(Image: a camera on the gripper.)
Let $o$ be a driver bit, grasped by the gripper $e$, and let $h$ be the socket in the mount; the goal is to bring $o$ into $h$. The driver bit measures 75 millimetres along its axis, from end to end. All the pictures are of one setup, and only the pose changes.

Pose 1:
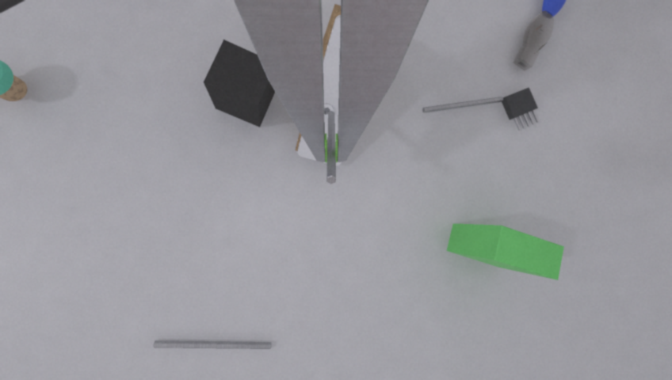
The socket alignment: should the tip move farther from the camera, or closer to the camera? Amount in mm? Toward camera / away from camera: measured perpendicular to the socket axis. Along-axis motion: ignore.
2 mm farther
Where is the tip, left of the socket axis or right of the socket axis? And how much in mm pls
3 mm right
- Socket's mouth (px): [326, 111]
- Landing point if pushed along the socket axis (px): [331, 108]

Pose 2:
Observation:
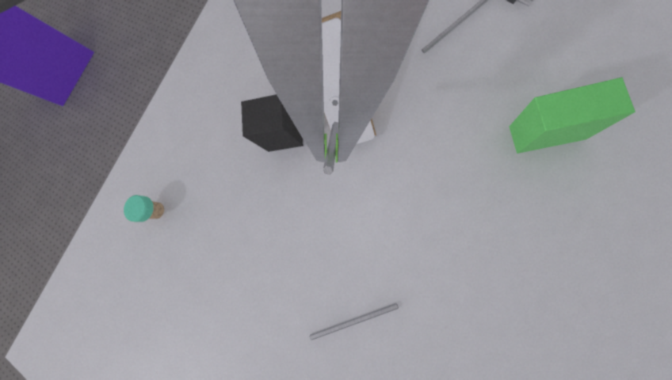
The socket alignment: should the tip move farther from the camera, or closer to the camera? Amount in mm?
2 mm farther
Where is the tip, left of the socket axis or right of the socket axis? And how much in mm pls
1 mm right
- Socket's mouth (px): [335, 102]
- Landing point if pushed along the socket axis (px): [336, 100]

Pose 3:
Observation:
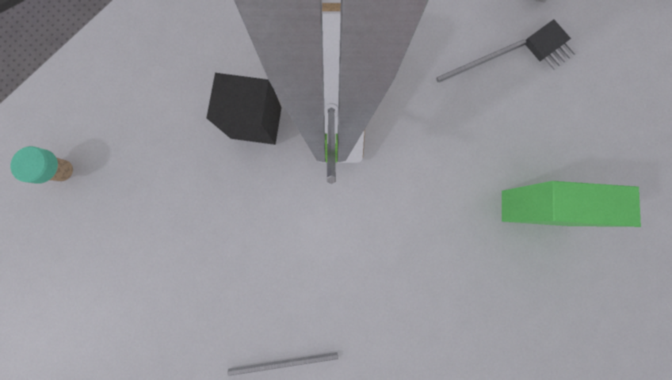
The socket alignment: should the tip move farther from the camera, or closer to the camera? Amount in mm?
0 mm
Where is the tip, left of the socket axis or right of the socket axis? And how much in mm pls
0 mm
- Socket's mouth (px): [331, 111]
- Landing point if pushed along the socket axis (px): [331, 111]
